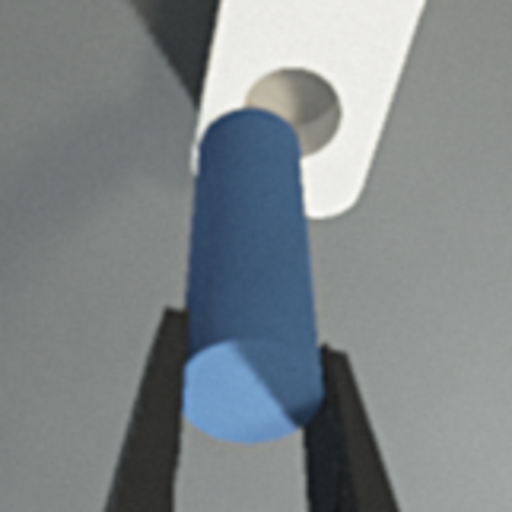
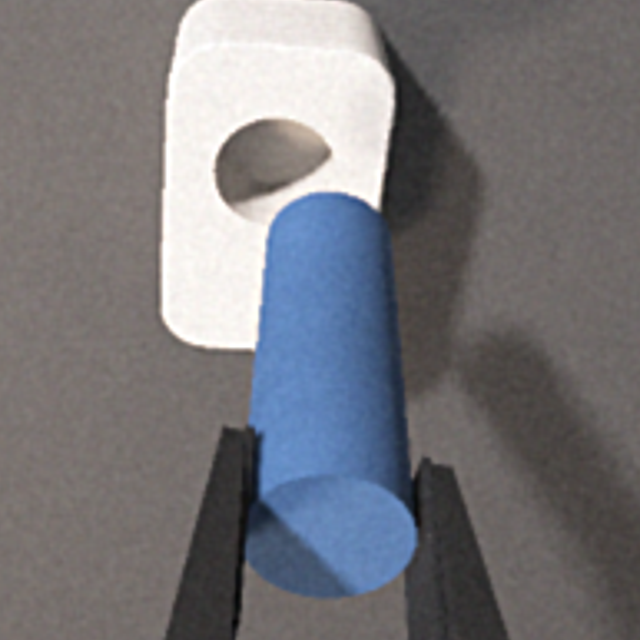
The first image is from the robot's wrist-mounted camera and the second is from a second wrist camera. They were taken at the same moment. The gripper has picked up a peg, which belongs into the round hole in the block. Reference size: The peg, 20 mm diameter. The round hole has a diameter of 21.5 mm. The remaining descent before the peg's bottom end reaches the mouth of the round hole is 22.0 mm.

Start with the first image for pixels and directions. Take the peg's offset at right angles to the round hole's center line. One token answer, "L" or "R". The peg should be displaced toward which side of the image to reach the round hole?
R
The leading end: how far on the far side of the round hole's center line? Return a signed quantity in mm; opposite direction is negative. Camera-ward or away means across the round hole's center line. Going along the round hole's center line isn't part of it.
-2.2
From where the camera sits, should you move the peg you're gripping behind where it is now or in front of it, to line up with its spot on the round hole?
Behind
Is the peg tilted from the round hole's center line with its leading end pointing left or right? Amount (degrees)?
Left, 3 degrees
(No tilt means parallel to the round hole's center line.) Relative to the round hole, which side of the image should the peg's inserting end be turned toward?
Right
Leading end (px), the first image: (249, 154)
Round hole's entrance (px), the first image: (292, 114)
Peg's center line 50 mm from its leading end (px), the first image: (249, 325)
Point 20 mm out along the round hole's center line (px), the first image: (290, 162)
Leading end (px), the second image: (328, 245)
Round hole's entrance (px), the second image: (274, 172)
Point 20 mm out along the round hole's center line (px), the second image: (276, 231)
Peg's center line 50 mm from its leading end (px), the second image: (328, 455)
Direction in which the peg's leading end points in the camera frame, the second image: [0.00, -0.66, 0.75]
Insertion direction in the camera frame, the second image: [-0.05, -0.67, 0.74]
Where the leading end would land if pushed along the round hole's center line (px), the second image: (322, 180)
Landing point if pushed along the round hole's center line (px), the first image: (254, 102)
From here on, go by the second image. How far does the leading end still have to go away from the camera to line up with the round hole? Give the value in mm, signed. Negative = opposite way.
-2.1
